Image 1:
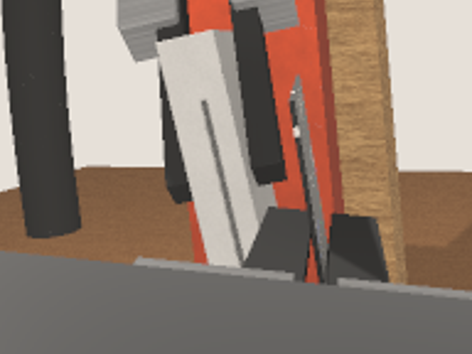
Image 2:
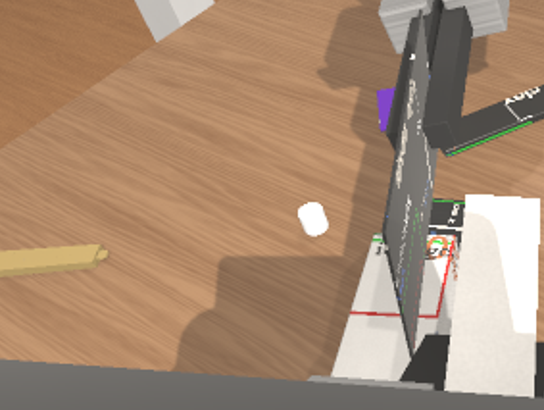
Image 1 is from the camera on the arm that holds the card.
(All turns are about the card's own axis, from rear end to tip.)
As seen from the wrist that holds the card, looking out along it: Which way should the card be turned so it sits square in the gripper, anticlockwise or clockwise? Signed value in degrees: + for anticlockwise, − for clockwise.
-15

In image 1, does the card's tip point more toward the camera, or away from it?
away
